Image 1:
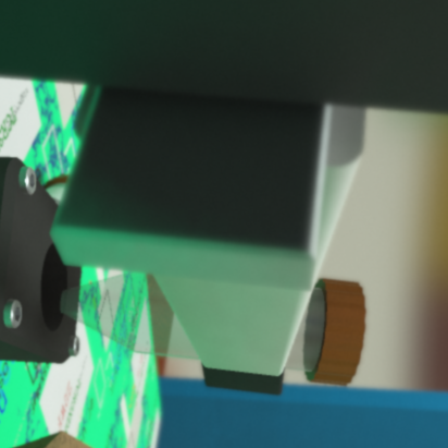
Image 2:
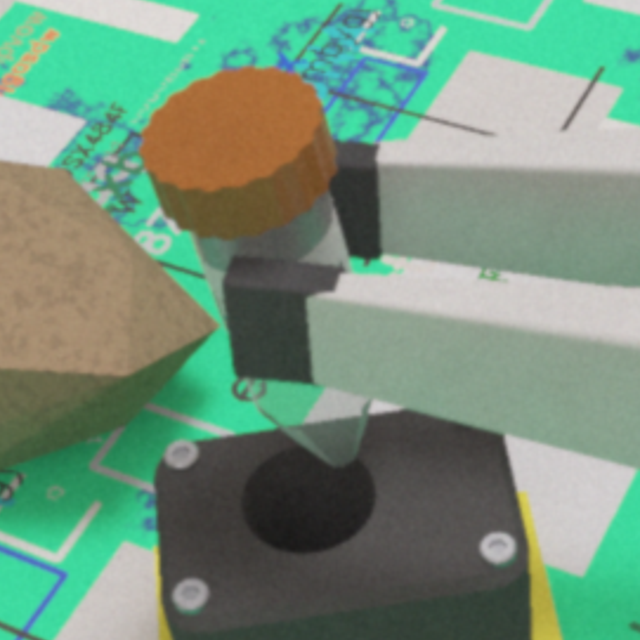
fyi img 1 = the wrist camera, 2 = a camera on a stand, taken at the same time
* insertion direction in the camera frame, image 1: [-1.00, -0.05, 0.02]
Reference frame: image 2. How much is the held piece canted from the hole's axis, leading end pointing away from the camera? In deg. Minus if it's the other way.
-3
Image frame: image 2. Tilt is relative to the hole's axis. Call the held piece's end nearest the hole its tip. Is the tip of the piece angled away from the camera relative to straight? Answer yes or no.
no
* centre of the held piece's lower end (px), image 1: [62, 301]
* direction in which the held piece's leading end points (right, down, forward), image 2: [0.21, 0.68, 0.71]
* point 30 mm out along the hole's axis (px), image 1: [171, 293]
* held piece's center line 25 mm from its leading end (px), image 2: [307, 354]
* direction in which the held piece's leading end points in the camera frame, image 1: [-0.99, -0.11, -0.08]
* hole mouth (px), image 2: [308, 497]
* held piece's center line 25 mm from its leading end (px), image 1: [164, 312]
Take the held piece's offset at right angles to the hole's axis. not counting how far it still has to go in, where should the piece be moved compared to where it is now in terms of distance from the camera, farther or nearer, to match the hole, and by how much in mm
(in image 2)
nearer, 5 mm
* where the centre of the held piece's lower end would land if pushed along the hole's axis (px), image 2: [343, 469]
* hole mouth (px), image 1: [55, 287]
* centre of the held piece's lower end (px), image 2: [340, 454]
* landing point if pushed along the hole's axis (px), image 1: [45, 300]
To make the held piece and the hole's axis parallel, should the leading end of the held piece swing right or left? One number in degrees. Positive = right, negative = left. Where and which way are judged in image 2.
-6
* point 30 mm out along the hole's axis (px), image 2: [287, 381]
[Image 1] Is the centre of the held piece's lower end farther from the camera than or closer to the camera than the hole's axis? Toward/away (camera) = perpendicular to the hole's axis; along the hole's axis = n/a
closer
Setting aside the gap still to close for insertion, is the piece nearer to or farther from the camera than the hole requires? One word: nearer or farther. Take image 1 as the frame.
nearer
